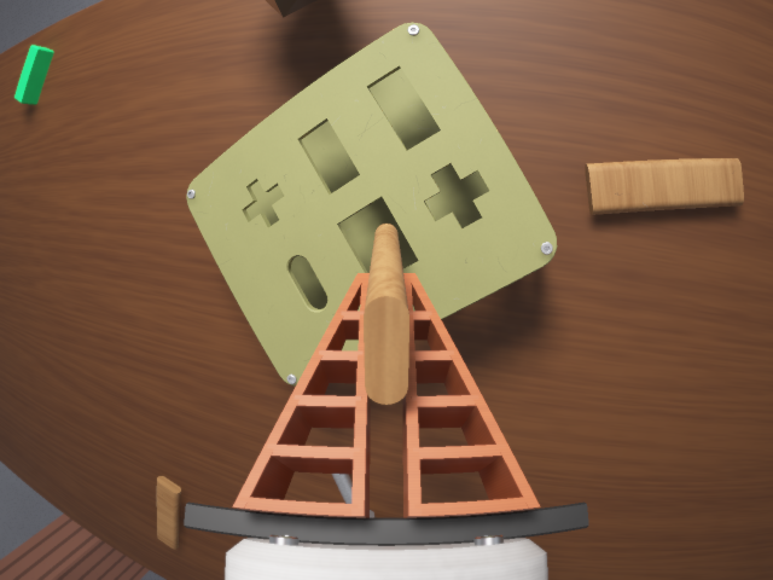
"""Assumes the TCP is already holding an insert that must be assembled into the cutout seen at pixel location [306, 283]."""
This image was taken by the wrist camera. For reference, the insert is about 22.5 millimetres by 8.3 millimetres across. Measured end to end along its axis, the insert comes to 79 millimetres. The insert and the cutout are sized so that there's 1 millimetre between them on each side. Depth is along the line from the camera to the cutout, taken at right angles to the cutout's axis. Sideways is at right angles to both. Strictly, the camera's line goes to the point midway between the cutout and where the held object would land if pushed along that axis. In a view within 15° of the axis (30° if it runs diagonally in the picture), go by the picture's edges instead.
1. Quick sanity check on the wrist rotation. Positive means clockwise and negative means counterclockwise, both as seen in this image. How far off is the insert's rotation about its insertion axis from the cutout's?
31.4°
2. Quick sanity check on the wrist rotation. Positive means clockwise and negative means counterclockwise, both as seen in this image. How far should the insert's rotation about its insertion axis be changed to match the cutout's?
-31.4°
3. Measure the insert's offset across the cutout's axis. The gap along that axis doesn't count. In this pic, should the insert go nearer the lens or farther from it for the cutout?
Farther
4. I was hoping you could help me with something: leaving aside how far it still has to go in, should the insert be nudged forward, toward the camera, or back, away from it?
back
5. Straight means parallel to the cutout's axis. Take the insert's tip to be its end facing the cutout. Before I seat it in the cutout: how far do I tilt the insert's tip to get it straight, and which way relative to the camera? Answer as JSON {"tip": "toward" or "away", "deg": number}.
{"tip": "toward", "deg": 10.4}
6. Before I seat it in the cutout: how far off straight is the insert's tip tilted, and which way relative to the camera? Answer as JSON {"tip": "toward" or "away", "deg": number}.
{"tip": "away", "deg": 10.4}
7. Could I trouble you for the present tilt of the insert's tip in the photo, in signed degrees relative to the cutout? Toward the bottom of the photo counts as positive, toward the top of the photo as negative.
-11.7°
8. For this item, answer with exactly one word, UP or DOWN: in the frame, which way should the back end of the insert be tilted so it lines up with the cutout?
UP
